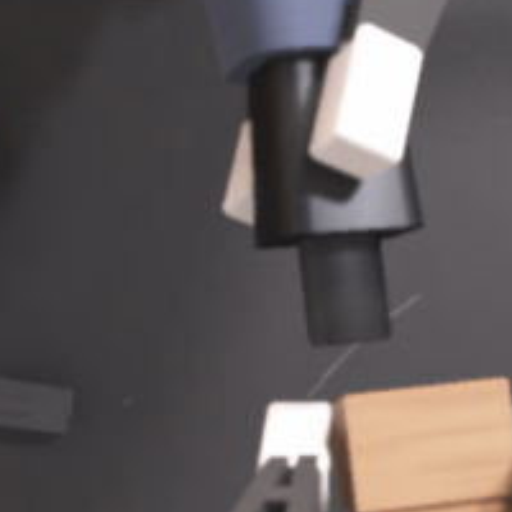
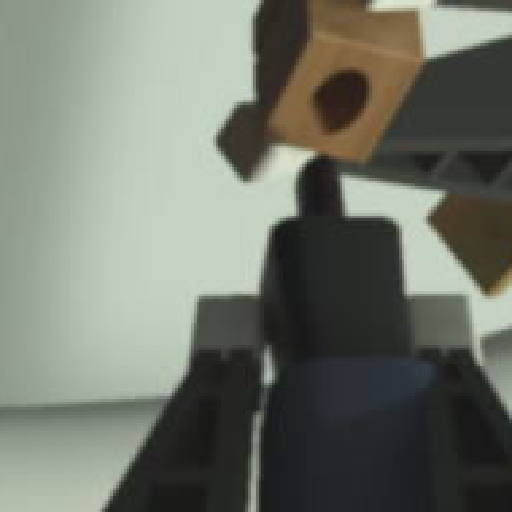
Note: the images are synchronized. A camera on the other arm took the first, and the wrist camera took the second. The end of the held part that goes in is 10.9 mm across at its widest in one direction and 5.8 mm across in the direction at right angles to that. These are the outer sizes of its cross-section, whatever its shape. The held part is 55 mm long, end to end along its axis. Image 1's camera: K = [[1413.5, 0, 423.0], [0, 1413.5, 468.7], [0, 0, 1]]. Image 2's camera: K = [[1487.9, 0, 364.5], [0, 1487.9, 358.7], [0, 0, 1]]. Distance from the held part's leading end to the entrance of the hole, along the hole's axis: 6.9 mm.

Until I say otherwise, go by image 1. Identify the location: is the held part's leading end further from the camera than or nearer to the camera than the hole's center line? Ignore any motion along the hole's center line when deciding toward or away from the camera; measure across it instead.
nearer
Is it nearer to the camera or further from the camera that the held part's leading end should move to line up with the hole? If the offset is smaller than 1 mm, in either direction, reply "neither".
neither
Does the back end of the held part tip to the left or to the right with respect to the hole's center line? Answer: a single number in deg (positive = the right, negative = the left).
0
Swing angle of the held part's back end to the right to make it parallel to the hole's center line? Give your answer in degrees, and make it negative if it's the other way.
0
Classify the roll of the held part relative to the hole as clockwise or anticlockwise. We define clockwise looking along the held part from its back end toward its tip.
anticlockwise
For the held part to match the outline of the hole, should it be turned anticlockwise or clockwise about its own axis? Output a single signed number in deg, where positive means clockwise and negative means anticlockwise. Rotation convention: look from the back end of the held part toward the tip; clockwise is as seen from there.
13
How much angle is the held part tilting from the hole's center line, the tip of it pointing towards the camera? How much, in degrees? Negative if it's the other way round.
-3
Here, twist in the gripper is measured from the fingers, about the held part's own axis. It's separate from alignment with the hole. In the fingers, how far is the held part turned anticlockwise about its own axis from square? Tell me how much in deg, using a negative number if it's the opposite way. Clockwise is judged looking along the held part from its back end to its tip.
-9
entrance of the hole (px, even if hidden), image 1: (415, 390)
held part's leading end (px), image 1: (350, 342)
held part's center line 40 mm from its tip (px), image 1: (313, 20)
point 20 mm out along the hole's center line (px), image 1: (396, 233)
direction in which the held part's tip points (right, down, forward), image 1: [0.11, 0.99, 0.07]
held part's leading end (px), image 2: (316, 179)
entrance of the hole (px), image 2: (338, 102)
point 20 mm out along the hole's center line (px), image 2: (347, 225)
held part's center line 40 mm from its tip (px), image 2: (353, 451)
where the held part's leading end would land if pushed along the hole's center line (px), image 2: (314, 139)
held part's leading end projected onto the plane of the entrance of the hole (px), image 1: (357, 397)
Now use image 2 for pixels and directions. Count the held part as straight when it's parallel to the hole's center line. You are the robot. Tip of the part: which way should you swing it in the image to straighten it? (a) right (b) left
a
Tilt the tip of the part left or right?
Right
